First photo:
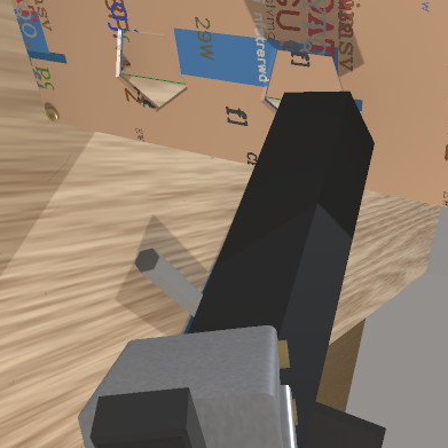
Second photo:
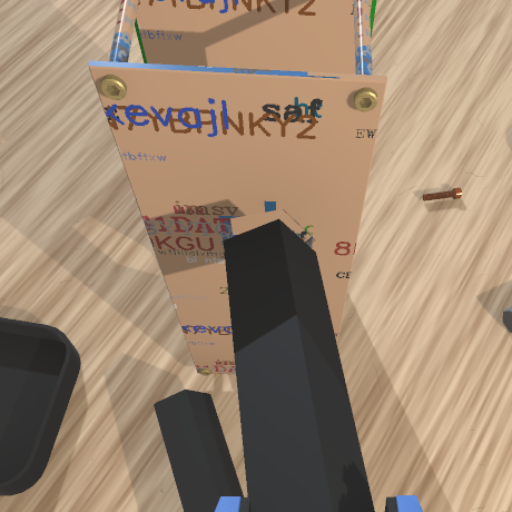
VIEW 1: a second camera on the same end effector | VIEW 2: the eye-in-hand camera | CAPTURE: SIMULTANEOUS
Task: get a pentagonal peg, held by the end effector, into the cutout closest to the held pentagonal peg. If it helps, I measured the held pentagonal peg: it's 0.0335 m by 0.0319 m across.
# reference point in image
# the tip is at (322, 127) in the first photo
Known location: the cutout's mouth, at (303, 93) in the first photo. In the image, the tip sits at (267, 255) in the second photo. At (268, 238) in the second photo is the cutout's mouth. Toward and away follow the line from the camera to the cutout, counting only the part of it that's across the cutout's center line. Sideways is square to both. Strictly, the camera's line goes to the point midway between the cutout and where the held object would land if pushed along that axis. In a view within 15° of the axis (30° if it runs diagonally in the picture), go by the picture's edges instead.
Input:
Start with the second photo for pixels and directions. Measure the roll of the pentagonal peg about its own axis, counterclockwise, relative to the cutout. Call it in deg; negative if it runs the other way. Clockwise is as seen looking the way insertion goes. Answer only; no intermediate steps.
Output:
3
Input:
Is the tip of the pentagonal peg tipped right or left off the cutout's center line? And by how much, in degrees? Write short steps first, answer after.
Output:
Tip at (267, 255)
50 mm back along its center line: (284, 366)
If it were straight, that would be at (262, 384)
The difference has a component of 20.9 px right
At about 3.15 px/mm, that's 20.9 / 3.15 = 6.6 mm
Its back end leans asin(6.6 / 50) = 8° that way, so its tip points left
Answer: 8 degrees left
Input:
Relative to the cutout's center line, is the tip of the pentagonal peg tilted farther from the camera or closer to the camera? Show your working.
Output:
If it were straight, the pentagonal peg would be seen about 55° from end-on
It's seen about 42° from end-on
Its back end leans 55 - 42 = 13° closer to the camera, so its tip points farther from the camera
Answer: Farther
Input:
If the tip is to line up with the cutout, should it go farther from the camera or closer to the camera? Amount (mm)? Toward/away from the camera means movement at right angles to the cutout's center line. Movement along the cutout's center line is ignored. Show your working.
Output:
The second photo: tip at (267, 255), cutout at (268, 238)
The first photo: tip at (322, 127), cutout at (303, 93)
Let g be the gap along the axis, d the offset away from the second photo's camera, and s the offset to the right in the second photo
s ≈ -0.3 mm
In the second photo it looks 5.9 mm out along the axis: 0.8 g + 0.6 d = 5.9
In the first photo it looks 12.0 mm across the axis (right is positive): -0.77 d + 0.63 s = 12.0
Solving: g = 19.2 mm, d = -15.8 mm
Answer: 15.8 mm farther
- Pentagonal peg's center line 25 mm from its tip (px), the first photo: (306, 177)
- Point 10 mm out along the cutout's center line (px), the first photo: (291, 105)
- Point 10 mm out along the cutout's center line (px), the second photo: (267, 260)
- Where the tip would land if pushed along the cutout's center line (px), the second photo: (268, 212)
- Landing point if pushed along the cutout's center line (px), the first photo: (345, 101)
